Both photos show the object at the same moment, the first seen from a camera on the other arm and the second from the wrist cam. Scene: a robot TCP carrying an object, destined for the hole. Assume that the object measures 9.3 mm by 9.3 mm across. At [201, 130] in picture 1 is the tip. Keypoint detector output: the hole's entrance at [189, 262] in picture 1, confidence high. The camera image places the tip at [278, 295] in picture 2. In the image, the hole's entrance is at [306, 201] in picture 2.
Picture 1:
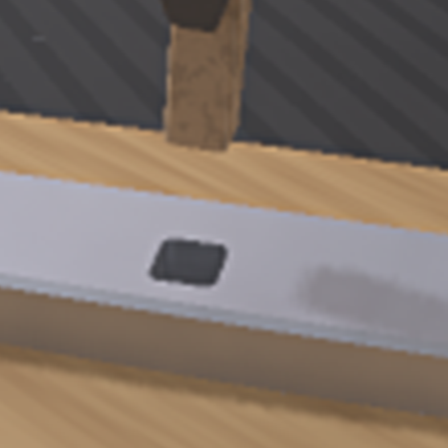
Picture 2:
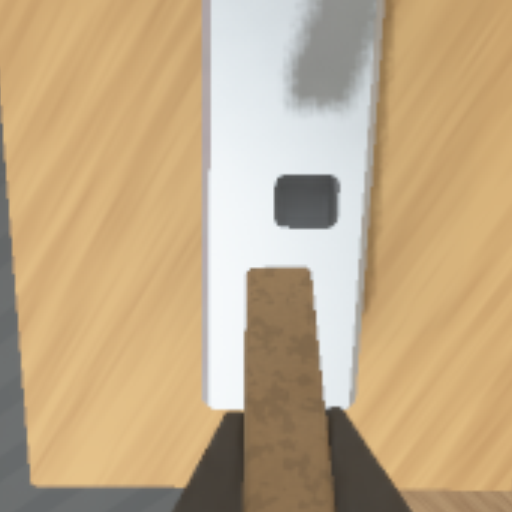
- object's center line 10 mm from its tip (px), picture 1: [206, 71]
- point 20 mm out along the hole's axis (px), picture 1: [185, 150]
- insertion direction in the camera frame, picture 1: [-0.02, 0.79, 0.61]
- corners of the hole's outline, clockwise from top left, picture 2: [275, 173], [340, 175], [337, 228], [273, 227]
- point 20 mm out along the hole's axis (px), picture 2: [313, 299]
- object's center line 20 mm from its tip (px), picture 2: [284, 418]
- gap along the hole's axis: 20.3 mm
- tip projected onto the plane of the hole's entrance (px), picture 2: [276, 196]
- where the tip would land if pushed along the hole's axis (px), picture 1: [203, 243]
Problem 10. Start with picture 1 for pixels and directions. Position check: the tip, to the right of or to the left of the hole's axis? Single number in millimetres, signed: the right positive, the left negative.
2.3
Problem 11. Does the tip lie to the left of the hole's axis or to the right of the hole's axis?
right
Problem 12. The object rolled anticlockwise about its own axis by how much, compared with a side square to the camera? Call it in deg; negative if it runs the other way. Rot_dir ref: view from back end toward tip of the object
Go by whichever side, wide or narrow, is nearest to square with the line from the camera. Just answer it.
-10
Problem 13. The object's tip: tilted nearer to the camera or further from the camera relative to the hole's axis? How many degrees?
2 degrees further
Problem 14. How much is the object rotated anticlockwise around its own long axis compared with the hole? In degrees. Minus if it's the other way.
2
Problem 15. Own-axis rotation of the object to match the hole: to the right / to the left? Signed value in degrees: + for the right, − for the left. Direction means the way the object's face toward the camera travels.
-2
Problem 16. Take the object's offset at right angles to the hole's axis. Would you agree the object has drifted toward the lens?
No
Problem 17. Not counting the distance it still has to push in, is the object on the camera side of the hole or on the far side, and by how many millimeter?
On the far side, 4.5 mm.
